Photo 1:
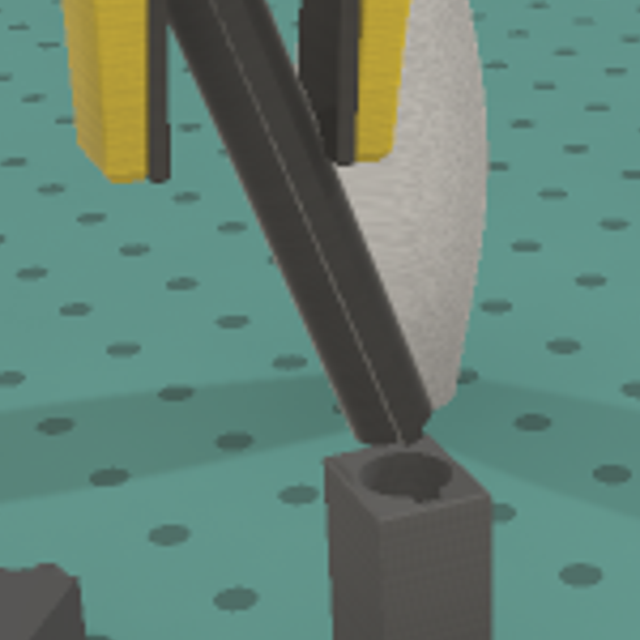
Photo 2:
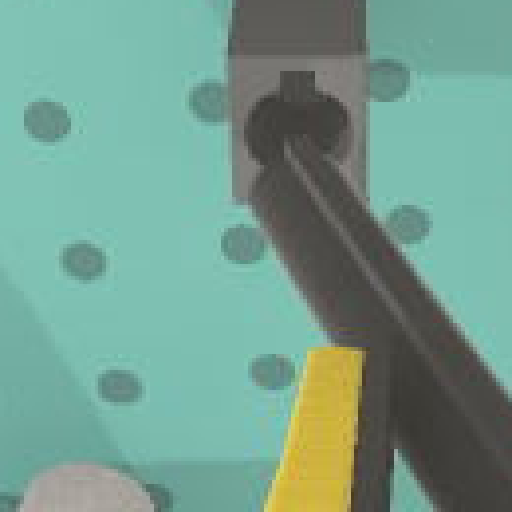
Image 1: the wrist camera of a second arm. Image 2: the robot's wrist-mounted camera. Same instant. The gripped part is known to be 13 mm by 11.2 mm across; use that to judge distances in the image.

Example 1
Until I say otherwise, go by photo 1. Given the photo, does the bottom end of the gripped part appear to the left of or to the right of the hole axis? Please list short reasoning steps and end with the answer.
Tip at (392, 418), hole at (405, 474)
Gap along the axis ≈ 6.2 mm
Pushed straight in, it lands at (394, 460)
Its miss has a component of 10.8 px to the left
Scale that way ≈ 7.66 px/mm
Offset = 10.8 / 7.66 = 1.4 mm
Answer: left

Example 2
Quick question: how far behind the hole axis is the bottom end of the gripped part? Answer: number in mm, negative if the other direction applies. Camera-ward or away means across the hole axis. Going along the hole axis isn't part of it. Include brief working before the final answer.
Photo 1: tip at (392, 418), hole at (405, 474)
Photo 2: tip at (297, 193), hole at (299, 134)
Let g be the gap along the axis, d the offset away from photo 1's camera, and s the offset to the right in photo 1
s ≈ -1.4 mm
In photo 1 it looks 7.3 mm out along the axis: 0.88 g + 0.47 d = 7.3
In photo 2 it looks 6.6 mm out along the axis: 0.5 g + 0.82 d - 0.28 s = 6.6
Solving: g = 6.3 mm, d = 3.7 mm
Answer: 3.7

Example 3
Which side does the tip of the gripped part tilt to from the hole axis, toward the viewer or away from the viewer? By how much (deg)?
away, 9°

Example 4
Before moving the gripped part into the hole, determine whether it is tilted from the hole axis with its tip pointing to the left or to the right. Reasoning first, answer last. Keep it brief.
Tip at (392, 418)
50 mm back along its center line: (248, 83)
If it were straight, that would be at (378, 38)
The difference has a component of 130.0 px to the left
At about 8.61 px/mm, that's 130.0 / 8.61 = 15.1 mm
Its tail end leans asin(15.1 / 50) = 18° that way, so its tip points to the right
Answer: right
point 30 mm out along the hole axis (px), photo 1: (398, 258)
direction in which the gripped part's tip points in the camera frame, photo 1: [0.31, 0.75, 0.58]
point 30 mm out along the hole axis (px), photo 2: (293, 287)
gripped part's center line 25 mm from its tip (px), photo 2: (379, 315)
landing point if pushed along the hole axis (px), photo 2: (298, 164)
